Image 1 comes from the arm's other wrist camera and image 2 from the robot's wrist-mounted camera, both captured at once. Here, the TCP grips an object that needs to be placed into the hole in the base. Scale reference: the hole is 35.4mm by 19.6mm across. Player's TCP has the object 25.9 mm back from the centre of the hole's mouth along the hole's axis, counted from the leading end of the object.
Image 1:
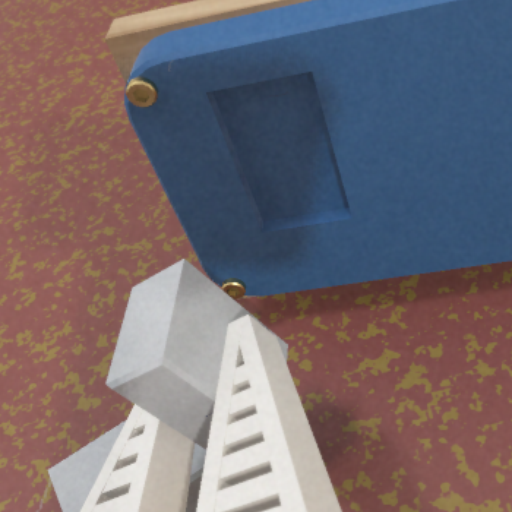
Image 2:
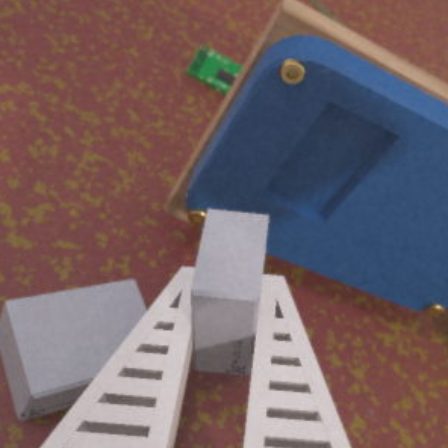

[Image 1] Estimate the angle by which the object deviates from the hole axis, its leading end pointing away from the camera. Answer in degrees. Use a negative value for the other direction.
0
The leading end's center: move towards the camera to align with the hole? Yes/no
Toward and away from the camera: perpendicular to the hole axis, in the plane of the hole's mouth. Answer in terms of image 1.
Yes
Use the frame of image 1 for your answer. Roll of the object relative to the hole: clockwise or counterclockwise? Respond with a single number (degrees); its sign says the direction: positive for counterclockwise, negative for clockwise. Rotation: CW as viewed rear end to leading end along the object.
+23
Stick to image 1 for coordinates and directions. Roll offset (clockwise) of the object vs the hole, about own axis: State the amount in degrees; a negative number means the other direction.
-23
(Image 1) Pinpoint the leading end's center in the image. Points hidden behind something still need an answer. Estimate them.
[213, 314]
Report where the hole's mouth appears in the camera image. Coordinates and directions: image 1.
[284, 159]
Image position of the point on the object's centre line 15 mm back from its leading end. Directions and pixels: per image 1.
[202, 381]
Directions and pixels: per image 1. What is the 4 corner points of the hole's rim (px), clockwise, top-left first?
[206, 92], [311, 71], [352, 218], [261, 232]
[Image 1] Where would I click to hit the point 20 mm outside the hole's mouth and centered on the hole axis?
[277, 230]
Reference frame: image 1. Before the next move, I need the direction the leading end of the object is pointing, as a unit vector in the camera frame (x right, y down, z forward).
[0.03, -0.70, 0.71]
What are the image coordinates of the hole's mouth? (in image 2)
[326, 168]
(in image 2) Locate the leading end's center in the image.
[236, 253]
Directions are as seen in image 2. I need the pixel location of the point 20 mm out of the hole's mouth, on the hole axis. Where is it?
[325, 226]
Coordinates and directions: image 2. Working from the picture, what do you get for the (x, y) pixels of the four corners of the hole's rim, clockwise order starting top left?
[329, 101], [400, 136], [323, 223], [259, 196]
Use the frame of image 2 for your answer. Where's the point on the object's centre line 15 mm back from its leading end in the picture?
[228, 309]
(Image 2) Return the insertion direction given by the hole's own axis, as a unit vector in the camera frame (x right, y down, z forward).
[0.03, -0.70, 0.71]
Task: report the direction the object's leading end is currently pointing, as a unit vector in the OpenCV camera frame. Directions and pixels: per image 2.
[0.03, -0.70, 0.71]
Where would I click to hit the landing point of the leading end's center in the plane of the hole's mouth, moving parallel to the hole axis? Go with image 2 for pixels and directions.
[248, 176]
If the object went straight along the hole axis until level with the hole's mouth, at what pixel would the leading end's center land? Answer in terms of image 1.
[229, 219]
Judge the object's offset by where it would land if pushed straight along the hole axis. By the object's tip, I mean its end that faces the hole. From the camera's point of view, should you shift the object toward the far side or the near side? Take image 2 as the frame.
The near side
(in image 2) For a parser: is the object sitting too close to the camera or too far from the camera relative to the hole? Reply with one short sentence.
It is too far from the camera.
